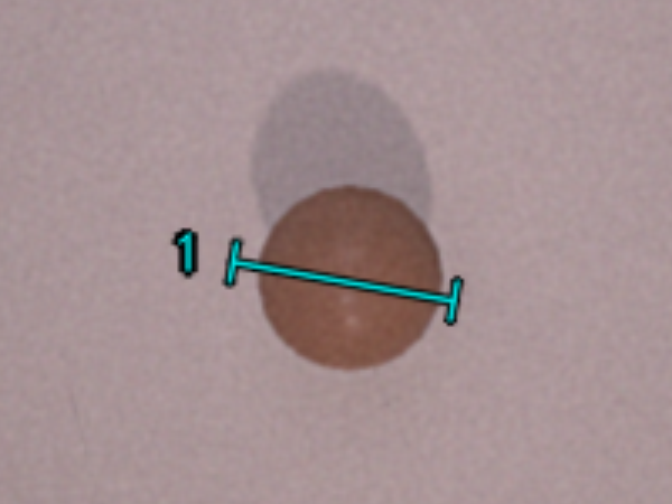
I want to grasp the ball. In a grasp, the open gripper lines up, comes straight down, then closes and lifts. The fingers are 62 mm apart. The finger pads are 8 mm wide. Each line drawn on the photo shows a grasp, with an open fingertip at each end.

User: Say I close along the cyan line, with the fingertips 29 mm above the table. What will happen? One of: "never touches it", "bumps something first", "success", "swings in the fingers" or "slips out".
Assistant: success
